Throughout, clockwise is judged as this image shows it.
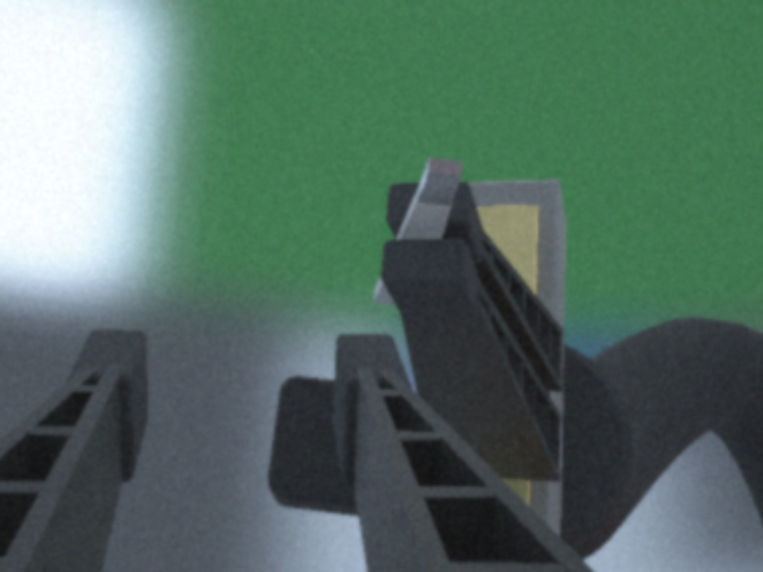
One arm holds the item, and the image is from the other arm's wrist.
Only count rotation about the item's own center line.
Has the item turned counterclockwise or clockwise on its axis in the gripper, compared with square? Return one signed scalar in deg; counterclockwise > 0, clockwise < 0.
0

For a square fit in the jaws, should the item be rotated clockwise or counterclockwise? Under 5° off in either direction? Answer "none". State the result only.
none
